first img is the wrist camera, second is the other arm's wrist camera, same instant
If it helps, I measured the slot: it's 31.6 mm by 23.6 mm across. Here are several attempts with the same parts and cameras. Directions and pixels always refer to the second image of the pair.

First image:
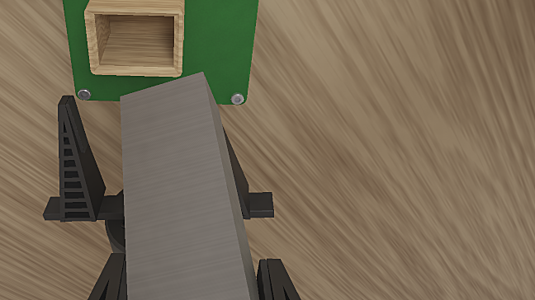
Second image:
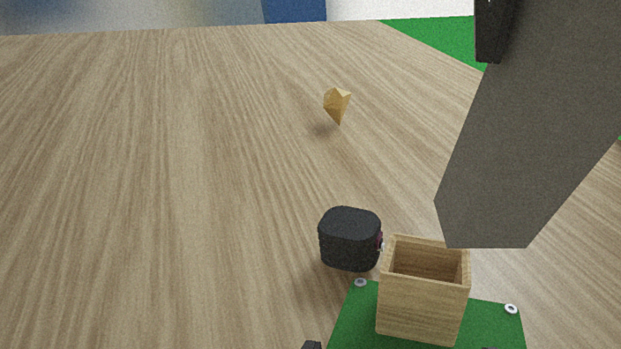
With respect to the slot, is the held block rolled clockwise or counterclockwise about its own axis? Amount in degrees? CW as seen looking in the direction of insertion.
19° counterclockwise
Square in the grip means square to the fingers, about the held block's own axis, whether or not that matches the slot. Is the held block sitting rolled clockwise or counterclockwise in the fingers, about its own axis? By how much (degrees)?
18° counterclockwise
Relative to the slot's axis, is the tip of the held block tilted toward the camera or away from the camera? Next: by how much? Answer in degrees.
13° away
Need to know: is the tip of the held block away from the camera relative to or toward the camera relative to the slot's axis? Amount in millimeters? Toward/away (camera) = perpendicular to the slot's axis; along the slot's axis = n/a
7.4 mm toward
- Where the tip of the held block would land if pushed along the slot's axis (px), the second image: (463, 277)

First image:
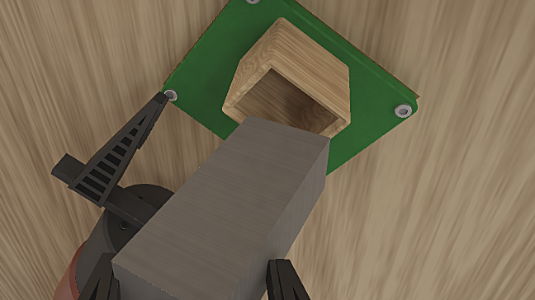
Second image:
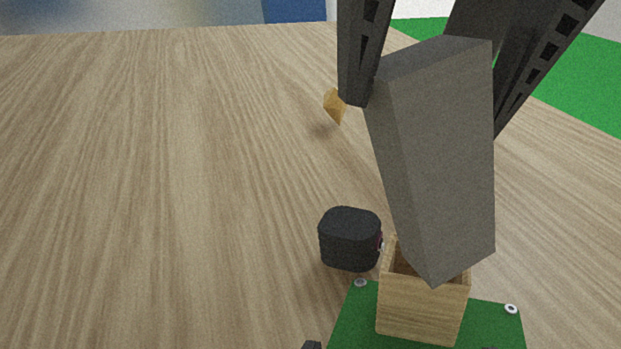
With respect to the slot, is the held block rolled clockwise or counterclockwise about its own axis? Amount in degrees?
38° counterclockwise
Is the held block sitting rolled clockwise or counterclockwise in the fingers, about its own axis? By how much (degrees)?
6° counterclockwise
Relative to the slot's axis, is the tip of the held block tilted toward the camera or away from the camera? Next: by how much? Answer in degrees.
10° away
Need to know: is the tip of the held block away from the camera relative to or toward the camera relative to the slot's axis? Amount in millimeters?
5.9 mm toward
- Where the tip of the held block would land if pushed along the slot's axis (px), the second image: (444, 269)

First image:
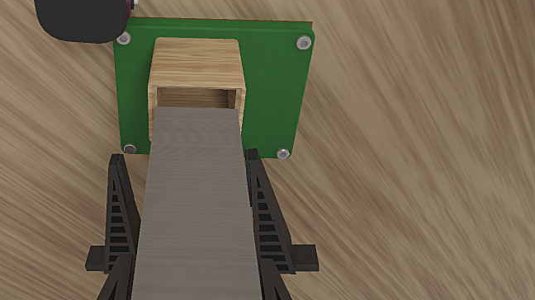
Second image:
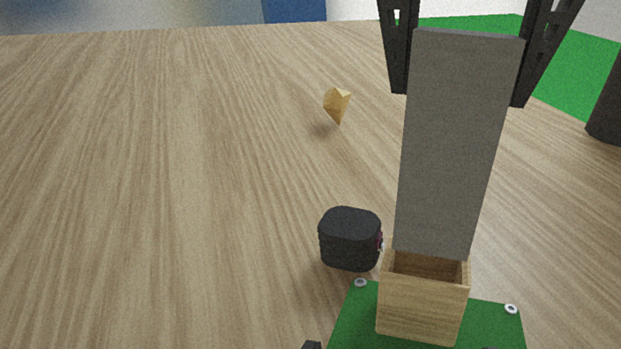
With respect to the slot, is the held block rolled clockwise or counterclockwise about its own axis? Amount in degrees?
0°
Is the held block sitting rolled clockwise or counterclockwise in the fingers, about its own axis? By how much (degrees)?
0°
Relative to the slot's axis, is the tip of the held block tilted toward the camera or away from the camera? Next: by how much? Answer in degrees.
0°
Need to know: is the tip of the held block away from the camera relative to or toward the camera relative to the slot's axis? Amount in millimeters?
0.0 mm
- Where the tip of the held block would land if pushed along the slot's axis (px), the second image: (427, 257)
